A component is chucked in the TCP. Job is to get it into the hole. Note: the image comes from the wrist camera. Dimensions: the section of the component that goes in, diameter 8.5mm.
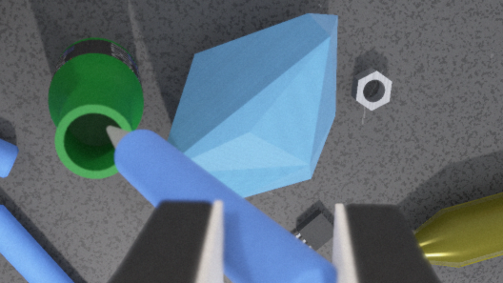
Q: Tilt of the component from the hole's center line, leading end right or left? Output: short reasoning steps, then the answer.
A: Leading end at (109, 129)
50 mm back along its center line: (185, 193)
If it were straight, that would be at (111, 204)
The difference has a component of 75.0 px right
At about 5.28 px/mm, that's 75.0 / 5.28 = 14.2 mm
Its back end leans asin(14.2 / 50) = 16° that way, so its leading end points left
Answer: left

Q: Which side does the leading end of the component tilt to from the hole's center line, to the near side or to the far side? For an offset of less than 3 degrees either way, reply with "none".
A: none

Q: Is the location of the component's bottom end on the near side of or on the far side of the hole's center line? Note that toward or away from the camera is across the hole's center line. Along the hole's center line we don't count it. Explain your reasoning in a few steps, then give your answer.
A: Leading end at (109, 129), hole at (94, 142)
Gap along the axis ≈ 12.2 mm
Pushed straight in, it lands at (109, 116)
Its miss has a component of 26.9 px to the near side
Scale that way ≈ 3.69 px/mm
Offset = 26.9 / 3.69 = 7.3 mm
Answer: near side
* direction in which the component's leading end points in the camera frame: [-0.47, -0.35, 0.81]
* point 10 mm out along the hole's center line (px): (94, 154)
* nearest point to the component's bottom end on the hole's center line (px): (94, 156)
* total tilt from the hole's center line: 17 degrees
